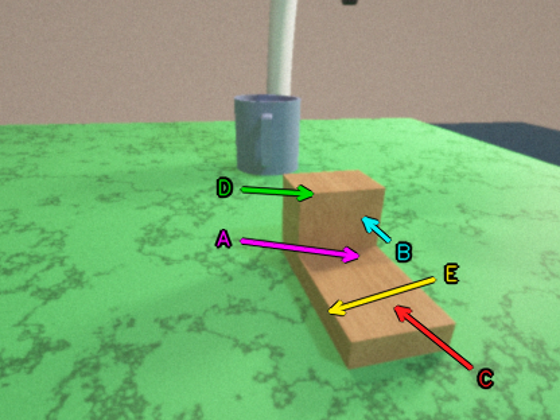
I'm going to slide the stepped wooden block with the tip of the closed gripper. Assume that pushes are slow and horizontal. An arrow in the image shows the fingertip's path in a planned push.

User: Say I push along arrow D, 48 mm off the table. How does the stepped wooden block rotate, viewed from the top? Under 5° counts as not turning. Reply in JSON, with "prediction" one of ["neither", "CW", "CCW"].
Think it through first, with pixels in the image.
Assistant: The push goes from (243, 189) to (310, 193).
In the image, it goes mostly right.
The center of mass is at (341, 247). Projected to the push's height, it's at (344, 211).
The push's line passes above the center of mass.
Pushing right, above the center of mass, turns it clockwise.
Answer: {"prediction": "CW"}
